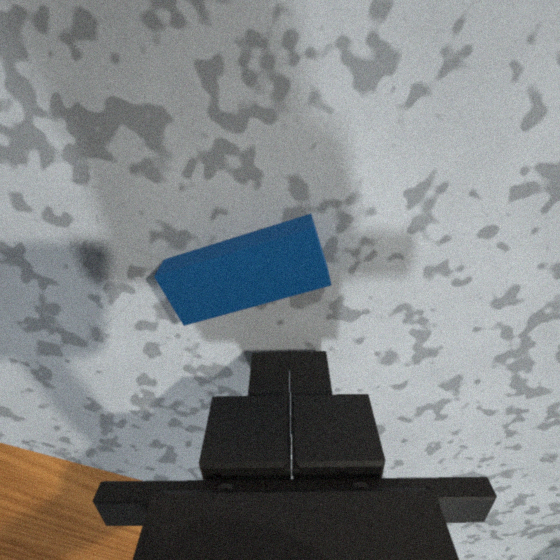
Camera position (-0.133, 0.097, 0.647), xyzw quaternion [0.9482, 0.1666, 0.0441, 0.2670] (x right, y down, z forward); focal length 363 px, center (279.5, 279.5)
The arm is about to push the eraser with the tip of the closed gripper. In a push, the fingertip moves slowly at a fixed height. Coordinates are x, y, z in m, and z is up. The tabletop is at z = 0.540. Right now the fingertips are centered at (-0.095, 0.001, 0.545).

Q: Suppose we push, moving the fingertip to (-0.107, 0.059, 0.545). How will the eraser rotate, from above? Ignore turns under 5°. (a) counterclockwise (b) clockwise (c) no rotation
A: a
